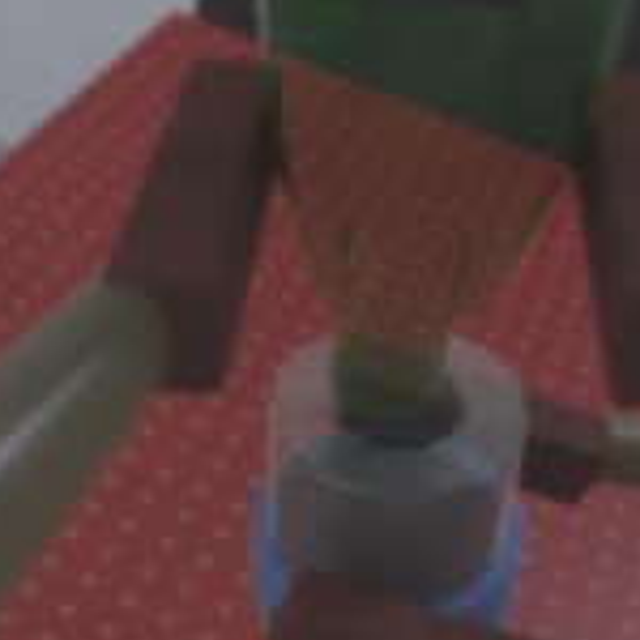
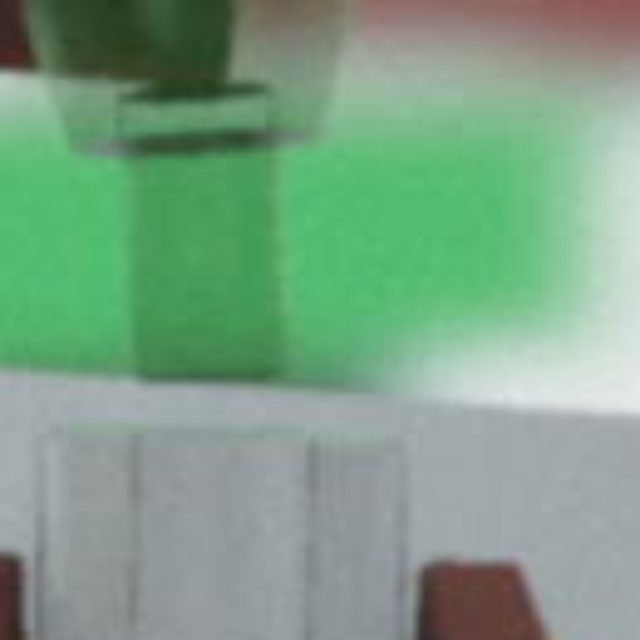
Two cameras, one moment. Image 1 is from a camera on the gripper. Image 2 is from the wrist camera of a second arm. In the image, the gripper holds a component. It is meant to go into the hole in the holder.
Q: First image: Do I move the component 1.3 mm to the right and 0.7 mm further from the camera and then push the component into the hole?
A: No. Tilt the component's rear end 3 deg to the left and 5 deg further from the camera, pivoting on its tip. Then make that move, and push it straight in.

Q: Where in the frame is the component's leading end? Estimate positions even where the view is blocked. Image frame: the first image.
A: (384, 380)

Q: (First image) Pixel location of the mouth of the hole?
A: (398, 403)

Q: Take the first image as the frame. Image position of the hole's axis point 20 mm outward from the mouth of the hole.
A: (414, 209)

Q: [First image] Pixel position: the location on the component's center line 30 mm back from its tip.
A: (430, 80)

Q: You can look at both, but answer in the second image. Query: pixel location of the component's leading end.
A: (213, 378)

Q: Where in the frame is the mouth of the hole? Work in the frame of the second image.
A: (224, 431)

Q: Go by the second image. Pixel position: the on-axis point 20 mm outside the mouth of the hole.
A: (230, 86)

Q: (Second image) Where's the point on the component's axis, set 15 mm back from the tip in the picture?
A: (196, 121)

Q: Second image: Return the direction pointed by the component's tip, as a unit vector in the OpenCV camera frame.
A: [0.06, 1.00, -0.01]

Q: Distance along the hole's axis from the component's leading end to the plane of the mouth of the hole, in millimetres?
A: 3.0 mm

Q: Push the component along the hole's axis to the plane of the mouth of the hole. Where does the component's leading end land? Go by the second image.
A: (212, 431)

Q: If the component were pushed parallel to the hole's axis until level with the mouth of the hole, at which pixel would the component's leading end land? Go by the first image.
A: (382, 407)

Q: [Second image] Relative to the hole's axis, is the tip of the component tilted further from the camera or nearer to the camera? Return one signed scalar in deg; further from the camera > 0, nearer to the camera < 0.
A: 4

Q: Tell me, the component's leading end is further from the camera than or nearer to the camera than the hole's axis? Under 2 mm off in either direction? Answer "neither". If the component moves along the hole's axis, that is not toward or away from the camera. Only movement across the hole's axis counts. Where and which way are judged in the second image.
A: neither

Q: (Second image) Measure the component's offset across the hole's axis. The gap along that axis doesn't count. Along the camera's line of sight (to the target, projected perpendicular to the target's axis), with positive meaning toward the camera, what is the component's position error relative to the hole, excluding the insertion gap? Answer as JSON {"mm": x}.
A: {"mm": -1.3}
